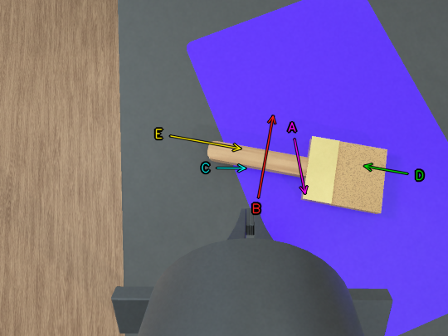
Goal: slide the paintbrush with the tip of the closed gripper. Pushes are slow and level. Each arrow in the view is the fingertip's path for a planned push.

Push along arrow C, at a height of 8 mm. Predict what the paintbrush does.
It slides along with almost no turn.
